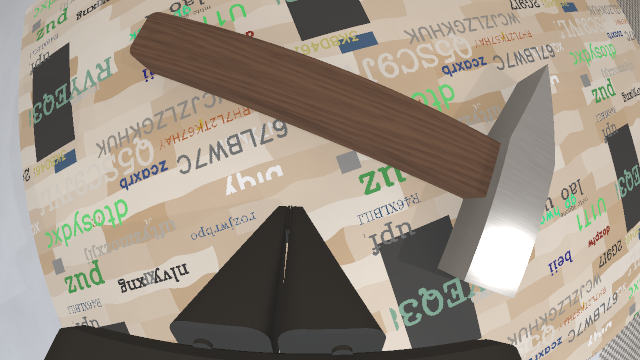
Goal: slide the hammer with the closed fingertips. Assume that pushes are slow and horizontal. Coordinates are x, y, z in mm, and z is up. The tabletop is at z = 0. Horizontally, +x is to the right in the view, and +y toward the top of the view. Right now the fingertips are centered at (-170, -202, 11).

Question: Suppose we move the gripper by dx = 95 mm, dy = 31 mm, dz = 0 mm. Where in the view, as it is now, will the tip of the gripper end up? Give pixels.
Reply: (481, 147)

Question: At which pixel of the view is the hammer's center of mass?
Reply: (490, 182)

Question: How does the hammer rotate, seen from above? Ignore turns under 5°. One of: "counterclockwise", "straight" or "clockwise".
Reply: clockwise
